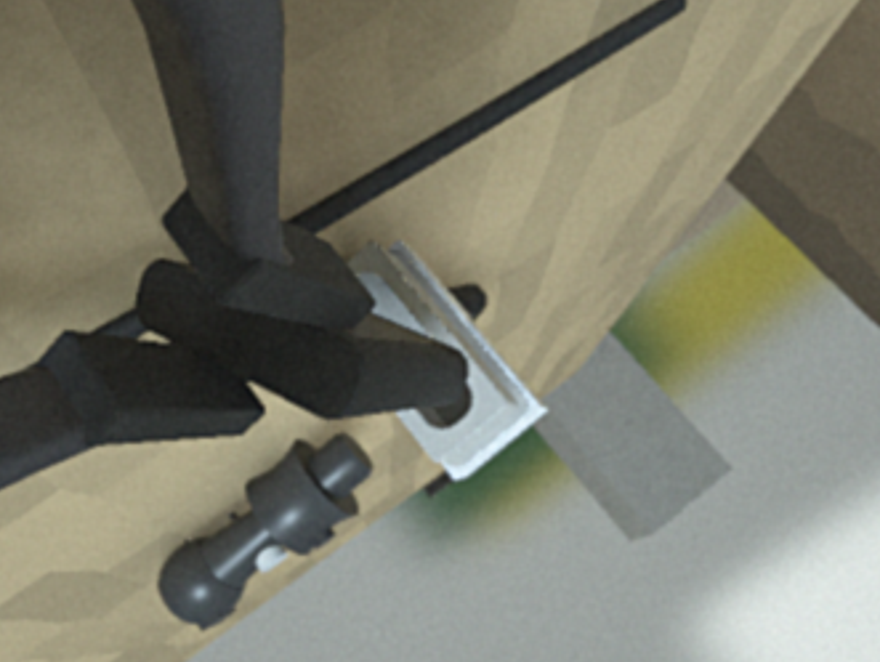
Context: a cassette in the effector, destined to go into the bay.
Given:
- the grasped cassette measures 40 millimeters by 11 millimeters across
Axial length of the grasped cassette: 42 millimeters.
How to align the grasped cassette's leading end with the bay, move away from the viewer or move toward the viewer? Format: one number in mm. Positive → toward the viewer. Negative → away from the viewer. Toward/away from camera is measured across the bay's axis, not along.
-3.0

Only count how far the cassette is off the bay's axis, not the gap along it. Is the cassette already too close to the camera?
Yes

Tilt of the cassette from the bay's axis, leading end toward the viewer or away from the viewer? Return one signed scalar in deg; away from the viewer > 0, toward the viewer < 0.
-4

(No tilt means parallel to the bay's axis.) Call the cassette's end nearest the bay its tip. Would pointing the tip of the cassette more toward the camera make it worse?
Yes

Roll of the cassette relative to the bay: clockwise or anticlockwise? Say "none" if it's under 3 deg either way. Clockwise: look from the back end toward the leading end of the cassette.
anticlockwise

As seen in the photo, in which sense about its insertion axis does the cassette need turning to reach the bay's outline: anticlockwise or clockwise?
clockwise

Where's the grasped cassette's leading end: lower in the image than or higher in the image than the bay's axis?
lower

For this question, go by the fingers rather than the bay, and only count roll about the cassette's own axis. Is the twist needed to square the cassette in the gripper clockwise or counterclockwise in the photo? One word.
clockwise

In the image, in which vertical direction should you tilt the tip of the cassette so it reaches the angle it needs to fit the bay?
Down
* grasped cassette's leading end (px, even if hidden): (375, 344)
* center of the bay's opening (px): (402, 348)
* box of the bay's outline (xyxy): [339, 272, 470, 428]
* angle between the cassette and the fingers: 4 deg
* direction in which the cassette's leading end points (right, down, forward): [0.42, -0.05, 0.91]
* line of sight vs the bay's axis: 20 deg
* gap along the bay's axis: 23.8 mm
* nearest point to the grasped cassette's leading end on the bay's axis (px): (363, 335)
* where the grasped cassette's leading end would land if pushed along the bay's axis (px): (413, 356)
